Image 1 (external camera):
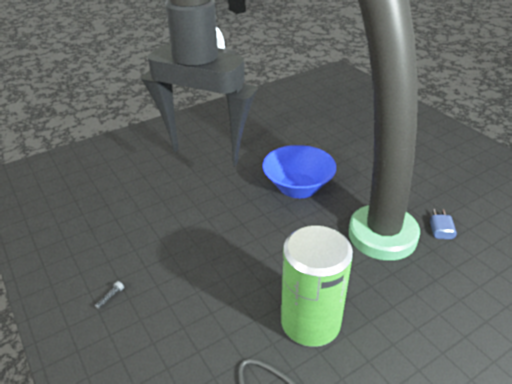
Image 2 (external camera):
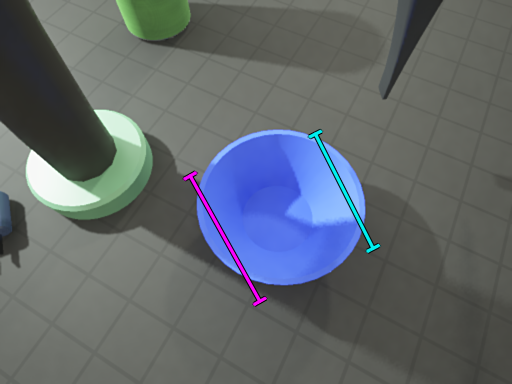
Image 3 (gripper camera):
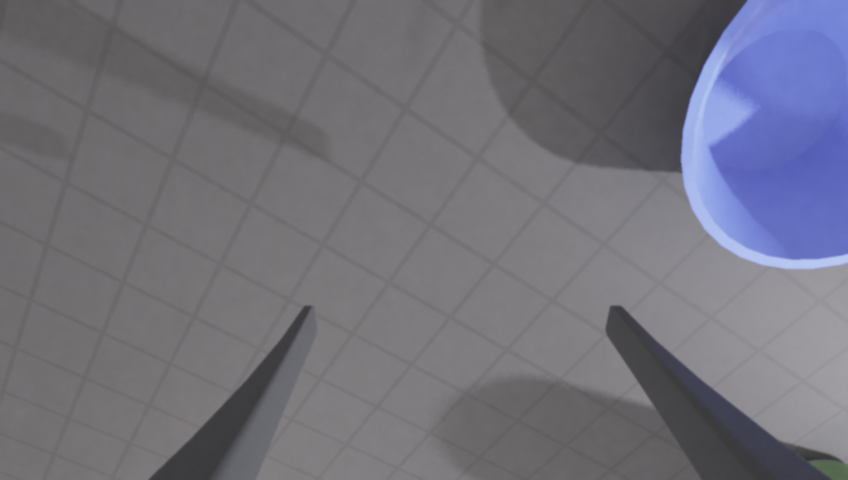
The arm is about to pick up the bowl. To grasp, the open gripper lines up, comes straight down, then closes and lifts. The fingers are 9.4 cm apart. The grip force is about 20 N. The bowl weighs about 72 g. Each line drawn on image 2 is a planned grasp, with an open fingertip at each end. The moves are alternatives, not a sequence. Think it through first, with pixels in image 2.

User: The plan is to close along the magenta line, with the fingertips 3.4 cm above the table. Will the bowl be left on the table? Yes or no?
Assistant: Open fingertips: [190, 175] and [259, 301]
Way in: clear.
The fingers overlap it by 0.4 cm from their tips.
They meet a corner or a slope.
That's too steep for friction to hold.
Answer: Yes

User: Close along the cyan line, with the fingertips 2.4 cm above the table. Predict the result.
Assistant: Open fingertips: [315, 134] and [373, 248]
Way in: clear.
The fingers overlap it by 1.4 cm from their tips.
They only catch its edge, so the first finger pushes it aside.
Answer: A finger catches its edge, and pushes it aside.
